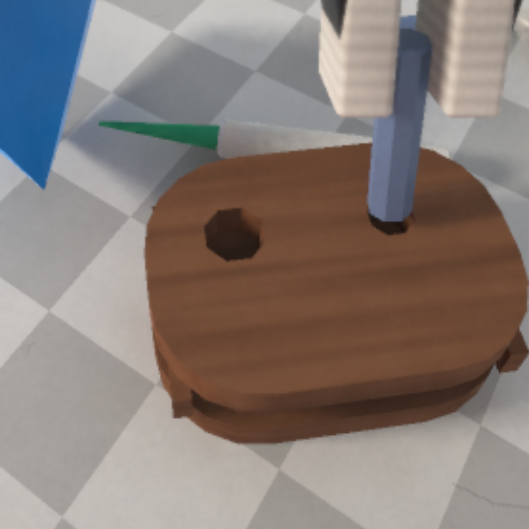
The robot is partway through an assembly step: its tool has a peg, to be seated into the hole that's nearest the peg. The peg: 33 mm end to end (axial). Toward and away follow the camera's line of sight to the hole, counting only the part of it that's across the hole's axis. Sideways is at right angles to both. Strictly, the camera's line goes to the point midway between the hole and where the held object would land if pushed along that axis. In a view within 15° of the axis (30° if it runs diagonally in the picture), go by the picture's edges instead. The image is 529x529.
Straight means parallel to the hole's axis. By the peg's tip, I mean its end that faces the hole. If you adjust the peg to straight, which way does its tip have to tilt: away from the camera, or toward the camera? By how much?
Away from the camera, 9 degrees

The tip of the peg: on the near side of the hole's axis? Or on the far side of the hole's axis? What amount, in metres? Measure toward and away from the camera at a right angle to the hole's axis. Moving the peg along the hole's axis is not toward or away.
Near side, 0.0003 m

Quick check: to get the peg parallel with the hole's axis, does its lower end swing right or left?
Left
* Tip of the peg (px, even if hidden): [389, 208]
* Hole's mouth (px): [390, 215]
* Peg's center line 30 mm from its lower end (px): [405, 55]
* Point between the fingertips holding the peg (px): [402, 92]
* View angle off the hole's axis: 35°
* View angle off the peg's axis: 45°
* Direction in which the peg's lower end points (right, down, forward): [0.06, 0.82, 0.58]
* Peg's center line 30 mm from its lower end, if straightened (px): [427, 83]
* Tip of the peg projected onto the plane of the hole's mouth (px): [387, 215]
